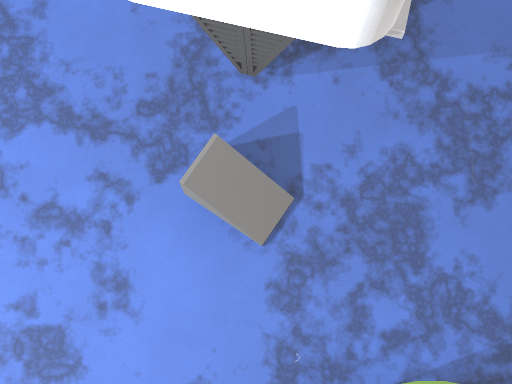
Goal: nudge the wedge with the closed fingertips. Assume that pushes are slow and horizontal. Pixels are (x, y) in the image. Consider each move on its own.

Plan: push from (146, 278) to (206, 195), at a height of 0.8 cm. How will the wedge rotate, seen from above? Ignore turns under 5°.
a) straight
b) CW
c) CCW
b

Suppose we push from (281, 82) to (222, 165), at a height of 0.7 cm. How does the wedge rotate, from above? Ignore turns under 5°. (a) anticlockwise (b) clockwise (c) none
a

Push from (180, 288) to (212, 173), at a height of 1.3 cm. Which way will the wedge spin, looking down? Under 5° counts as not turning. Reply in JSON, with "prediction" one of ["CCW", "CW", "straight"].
{"prediction": "CW"}

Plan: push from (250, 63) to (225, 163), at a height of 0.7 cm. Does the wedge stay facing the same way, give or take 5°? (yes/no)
no

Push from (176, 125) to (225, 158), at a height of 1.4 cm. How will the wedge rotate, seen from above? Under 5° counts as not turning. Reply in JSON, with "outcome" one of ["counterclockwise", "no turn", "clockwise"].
{"outcome": "clockwise"}
